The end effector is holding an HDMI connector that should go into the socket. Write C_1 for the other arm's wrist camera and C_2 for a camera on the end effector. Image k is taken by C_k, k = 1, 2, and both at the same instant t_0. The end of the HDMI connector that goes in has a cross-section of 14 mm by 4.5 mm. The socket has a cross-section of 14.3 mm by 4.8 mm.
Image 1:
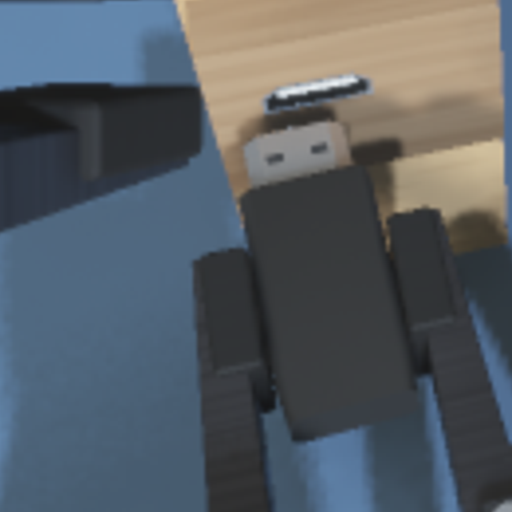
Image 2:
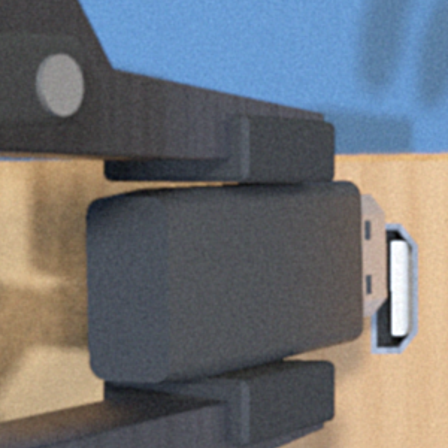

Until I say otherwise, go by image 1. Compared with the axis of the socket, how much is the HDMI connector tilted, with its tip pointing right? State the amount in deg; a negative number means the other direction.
-3

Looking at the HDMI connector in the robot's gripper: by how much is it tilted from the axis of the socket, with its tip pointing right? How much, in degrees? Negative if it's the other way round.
-3

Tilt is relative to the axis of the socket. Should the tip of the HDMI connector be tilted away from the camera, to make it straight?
Yes

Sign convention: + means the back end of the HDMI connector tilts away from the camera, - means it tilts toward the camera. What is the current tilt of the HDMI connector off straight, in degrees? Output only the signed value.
+2
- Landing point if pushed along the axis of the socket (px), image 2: (395, 252)
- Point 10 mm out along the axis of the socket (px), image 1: (327, 150)
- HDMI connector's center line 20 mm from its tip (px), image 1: (320, 261)
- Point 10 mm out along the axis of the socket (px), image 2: (353, 292)
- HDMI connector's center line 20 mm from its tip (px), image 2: (271, 268)
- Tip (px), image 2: (369, 254)
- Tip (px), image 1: (293, 135)
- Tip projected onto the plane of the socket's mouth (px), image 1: (287, 97)
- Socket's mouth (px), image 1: (317, 91)
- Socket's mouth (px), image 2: (394, 288)

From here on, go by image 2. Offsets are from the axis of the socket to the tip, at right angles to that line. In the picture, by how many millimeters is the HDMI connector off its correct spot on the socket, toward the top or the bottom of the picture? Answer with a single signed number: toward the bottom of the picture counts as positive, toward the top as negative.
-4.3 mm
